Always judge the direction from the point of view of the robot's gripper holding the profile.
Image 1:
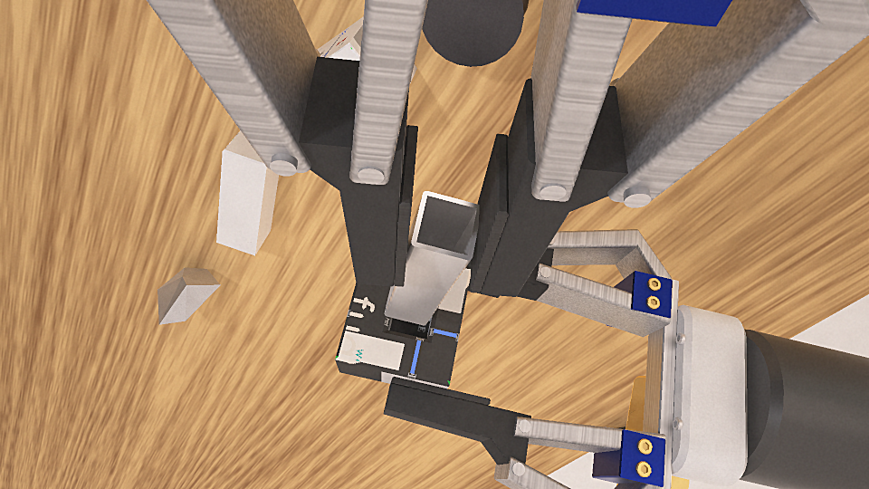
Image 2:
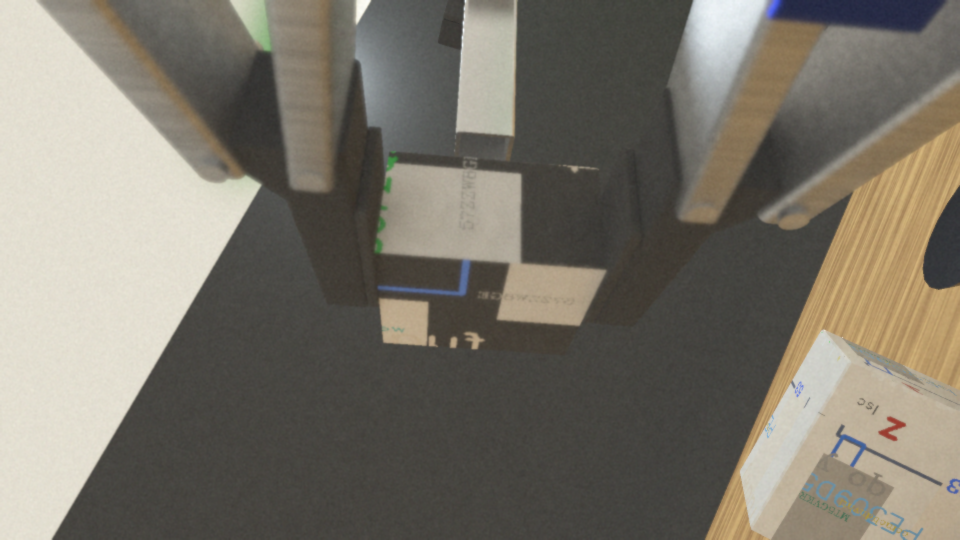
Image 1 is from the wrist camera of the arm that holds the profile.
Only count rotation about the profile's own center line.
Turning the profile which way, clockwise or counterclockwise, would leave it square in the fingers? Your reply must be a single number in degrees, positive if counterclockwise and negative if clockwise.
8.1
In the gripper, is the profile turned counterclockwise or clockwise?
Clockwise
